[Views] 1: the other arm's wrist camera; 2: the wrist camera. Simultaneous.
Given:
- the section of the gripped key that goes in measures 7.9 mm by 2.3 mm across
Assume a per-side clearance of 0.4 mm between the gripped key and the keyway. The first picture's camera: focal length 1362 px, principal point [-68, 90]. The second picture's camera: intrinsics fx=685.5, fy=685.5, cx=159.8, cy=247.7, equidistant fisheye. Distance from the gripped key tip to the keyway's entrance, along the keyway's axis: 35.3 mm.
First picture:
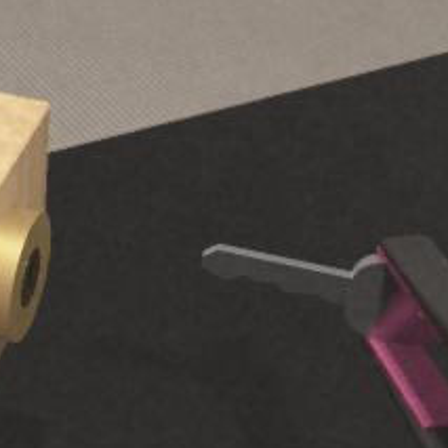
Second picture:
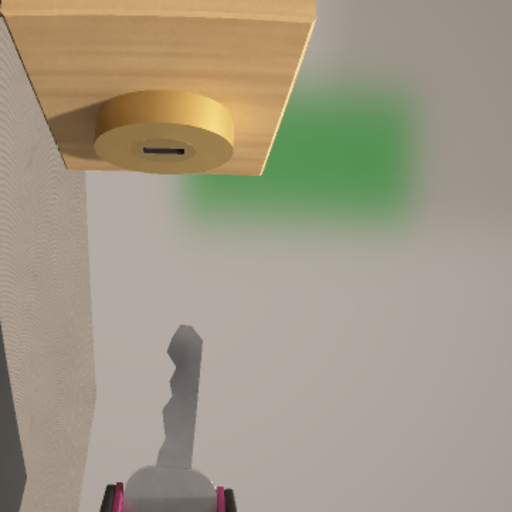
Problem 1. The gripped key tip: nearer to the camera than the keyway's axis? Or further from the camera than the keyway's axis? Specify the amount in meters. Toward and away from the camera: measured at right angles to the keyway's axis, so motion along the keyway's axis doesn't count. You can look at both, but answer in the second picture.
further, 0.0131 m
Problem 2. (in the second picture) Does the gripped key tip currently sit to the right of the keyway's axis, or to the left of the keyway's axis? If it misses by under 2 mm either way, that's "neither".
right
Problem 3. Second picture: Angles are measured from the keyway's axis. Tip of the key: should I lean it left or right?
Left.
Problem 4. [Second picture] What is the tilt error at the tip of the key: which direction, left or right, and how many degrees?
Right, 2.8°
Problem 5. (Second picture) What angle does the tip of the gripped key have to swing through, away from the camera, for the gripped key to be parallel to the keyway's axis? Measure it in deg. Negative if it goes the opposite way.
4.9
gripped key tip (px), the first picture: [202, 257]
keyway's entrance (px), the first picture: [30, 277]
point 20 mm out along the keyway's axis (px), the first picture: [117, 298]
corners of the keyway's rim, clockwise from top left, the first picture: [33, 257], [32, 288], [27, 296], [29, 266]
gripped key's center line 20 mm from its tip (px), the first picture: [294, 277]
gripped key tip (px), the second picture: [185, 325]
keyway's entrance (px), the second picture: [163, 150]
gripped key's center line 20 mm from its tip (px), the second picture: [177, 416]
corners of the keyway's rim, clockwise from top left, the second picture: [143, 147], [184, 148], [184, 154], [143, 152]
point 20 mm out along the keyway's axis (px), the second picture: [159, 241]
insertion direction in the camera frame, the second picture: [0.04, -0.97, 0.23]
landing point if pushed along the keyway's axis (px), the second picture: [190, 172]
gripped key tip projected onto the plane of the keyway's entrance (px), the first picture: [49, 223]
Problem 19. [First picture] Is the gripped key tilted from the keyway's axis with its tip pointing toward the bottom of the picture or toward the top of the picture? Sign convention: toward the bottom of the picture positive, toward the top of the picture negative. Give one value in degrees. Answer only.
0.8
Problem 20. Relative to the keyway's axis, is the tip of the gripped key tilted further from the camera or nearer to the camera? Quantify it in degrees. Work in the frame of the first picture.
nearer, 5.6°
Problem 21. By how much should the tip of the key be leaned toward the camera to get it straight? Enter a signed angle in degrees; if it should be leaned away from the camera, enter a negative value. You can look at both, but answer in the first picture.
-5.6°
